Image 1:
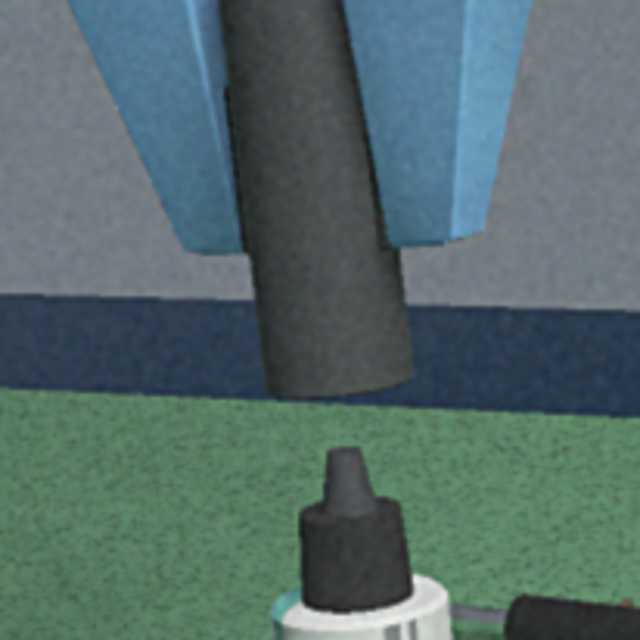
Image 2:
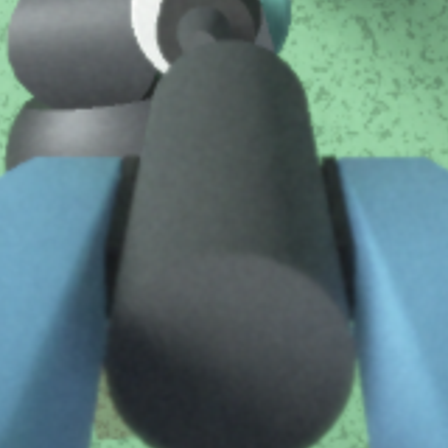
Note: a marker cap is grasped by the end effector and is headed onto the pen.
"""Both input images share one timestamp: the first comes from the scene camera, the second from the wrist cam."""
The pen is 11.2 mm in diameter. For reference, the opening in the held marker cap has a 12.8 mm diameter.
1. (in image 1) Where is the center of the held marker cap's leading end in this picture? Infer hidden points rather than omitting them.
[340, 385]
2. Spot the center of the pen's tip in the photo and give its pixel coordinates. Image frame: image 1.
[343, 450]
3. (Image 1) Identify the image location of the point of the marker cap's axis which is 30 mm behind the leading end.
[304, 79]
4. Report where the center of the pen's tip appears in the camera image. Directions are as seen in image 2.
[199, 48]
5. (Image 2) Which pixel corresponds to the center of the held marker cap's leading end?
[230, 114]
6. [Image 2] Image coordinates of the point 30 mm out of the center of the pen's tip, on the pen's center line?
[165, 154]
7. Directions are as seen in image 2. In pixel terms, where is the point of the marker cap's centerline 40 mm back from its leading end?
[230, 349]
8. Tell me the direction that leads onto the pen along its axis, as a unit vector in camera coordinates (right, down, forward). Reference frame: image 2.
[0.06, -0.28, 0.96]
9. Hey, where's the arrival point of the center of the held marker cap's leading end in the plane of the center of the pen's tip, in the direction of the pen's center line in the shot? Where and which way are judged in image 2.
[232, 99]
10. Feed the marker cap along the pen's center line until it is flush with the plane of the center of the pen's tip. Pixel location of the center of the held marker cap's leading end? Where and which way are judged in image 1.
[345, 435]
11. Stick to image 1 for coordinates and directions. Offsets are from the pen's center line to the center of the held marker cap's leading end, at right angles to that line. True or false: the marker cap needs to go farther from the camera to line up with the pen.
False
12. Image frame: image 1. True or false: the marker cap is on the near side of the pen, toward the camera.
False
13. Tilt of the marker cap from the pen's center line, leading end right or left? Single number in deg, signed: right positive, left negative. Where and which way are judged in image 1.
1
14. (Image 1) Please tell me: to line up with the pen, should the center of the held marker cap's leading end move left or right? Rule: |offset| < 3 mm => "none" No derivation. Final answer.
none
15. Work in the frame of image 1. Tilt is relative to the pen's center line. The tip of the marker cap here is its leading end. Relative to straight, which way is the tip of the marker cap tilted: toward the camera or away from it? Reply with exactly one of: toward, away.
toward
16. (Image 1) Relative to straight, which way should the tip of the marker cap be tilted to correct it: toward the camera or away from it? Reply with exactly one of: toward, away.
away
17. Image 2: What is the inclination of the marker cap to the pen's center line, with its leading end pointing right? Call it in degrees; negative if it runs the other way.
-4
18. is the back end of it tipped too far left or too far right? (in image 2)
right
